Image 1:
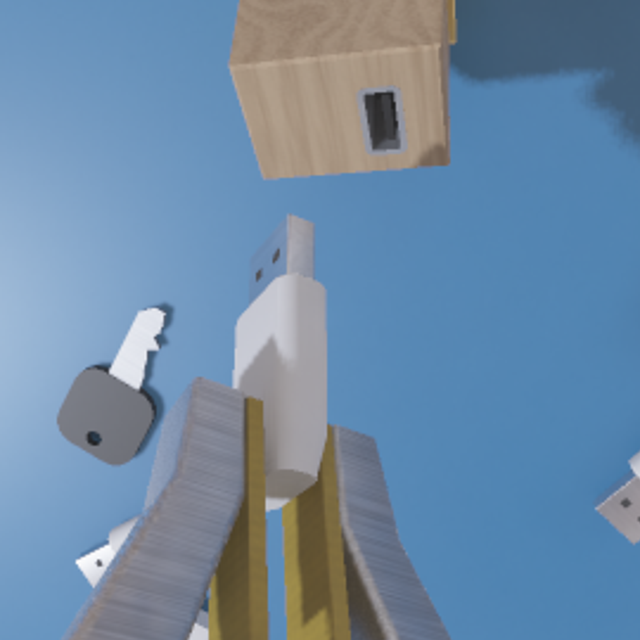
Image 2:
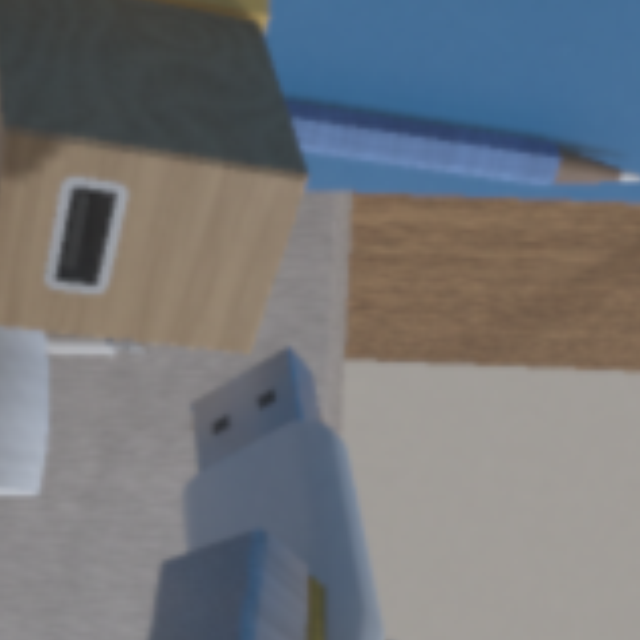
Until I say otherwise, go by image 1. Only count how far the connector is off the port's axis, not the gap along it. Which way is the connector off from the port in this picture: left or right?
left
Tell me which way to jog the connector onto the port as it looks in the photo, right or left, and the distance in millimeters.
Right, 14.0 millimeters
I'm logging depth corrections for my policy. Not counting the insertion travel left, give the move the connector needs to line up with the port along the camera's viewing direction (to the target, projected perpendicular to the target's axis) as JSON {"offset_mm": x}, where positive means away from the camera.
{"offset_mm": -3.5}
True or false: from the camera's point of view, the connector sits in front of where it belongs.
False
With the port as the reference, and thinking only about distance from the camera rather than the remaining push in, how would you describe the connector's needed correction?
Closer to the camera
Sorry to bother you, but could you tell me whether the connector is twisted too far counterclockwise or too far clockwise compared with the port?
Clockwise
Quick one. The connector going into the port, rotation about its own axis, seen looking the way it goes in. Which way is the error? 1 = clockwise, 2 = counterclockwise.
1
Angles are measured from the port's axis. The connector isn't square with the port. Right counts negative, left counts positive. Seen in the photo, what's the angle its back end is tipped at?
-4°
